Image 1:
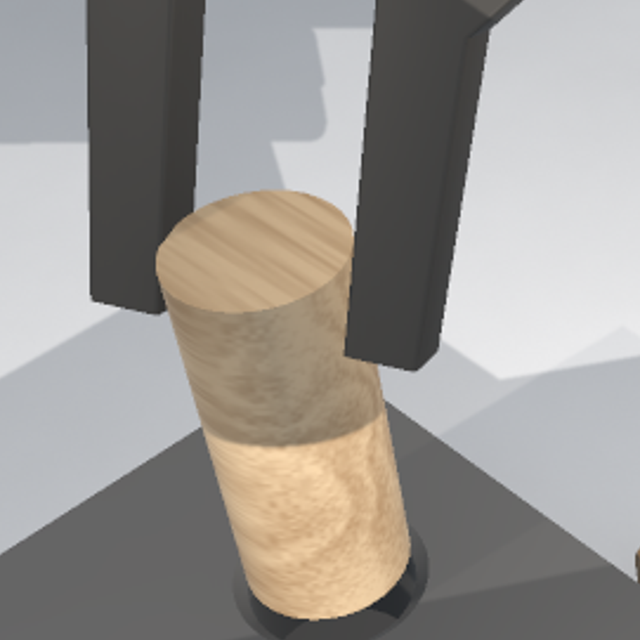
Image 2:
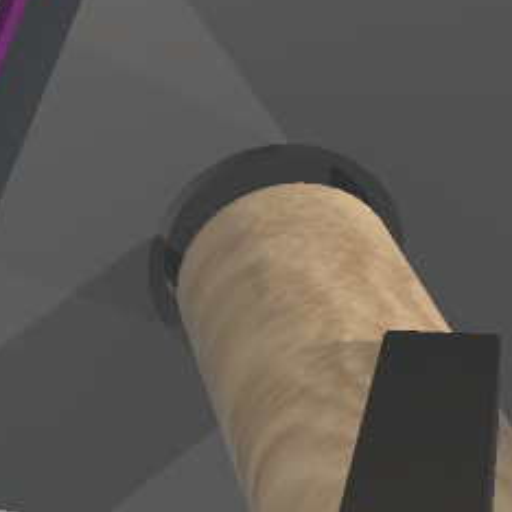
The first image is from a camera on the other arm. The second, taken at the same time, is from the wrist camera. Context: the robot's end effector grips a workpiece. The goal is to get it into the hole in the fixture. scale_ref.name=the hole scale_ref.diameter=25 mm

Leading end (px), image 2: [289, 281]
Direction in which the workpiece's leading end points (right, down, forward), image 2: [-0.41, -0.54, 0.74]
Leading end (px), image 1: [327, 554]

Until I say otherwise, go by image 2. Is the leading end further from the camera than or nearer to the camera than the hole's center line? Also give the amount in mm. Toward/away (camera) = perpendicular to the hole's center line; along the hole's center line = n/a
Further, 0.1 mm
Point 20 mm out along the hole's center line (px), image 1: [316, 481]
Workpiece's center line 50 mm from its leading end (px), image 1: [265, 294]
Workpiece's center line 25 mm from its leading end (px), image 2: [353, 413]
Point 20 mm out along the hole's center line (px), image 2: [328, 352]
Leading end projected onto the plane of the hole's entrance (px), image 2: [280, 264]
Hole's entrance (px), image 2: [281, 263]
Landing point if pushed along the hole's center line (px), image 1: [330, 572]

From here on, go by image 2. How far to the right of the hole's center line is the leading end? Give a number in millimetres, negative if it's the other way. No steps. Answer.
-0.1
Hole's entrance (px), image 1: [331, 572]

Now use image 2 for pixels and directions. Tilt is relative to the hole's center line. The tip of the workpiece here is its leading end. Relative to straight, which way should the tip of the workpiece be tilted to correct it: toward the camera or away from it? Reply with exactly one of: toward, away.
away

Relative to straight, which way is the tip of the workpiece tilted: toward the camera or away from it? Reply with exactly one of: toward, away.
toward

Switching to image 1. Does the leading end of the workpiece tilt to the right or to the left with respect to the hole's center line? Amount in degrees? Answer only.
Right, 3 degrees

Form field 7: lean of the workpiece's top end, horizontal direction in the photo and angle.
Left, 3°
